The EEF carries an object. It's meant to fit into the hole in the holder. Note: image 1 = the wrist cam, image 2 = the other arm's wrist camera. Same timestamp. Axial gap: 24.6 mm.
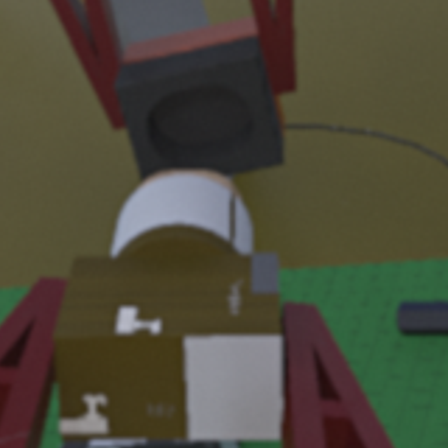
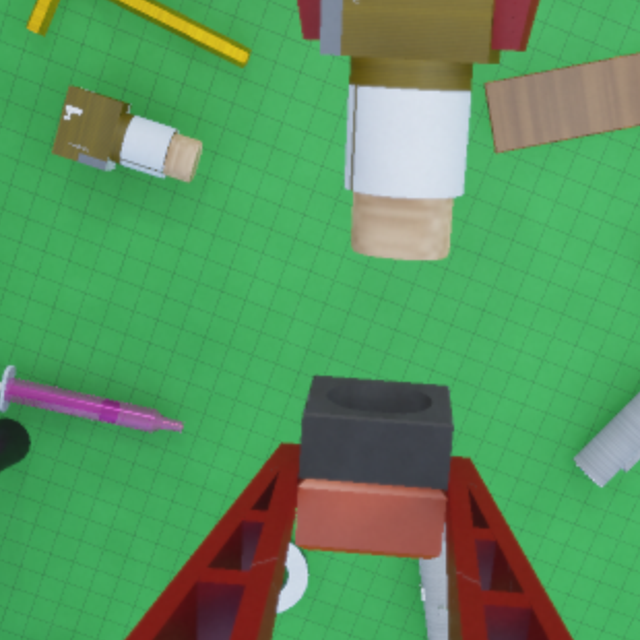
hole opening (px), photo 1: (199, 126)
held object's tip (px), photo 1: (187, 206)
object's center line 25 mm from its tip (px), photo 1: (179, 282)
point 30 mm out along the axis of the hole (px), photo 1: (188, 198)
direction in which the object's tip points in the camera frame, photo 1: [0.03, -0.36, 0.93]
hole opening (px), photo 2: (379, 398)
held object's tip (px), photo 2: (399, 252)
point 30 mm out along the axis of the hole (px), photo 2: (393, 222)
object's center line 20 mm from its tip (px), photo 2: (407, 129)
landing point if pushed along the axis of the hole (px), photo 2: (388, 392)
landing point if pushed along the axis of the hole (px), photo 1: (196, 146)

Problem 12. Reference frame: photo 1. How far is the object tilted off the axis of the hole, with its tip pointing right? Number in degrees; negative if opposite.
-1

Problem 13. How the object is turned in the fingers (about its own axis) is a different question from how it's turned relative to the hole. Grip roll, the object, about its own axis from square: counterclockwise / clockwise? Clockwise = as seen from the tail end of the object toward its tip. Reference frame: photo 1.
counterclockwise

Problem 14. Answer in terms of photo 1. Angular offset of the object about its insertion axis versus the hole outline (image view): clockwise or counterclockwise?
clockwise

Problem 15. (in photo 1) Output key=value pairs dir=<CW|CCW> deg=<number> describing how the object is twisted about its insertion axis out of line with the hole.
dir=CW deg=12

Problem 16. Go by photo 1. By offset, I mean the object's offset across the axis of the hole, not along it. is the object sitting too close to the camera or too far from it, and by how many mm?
too far from the camera, 3.7 mm

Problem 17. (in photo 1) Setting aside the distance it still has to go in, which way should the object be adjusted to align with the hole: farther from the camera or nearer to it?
Nearer
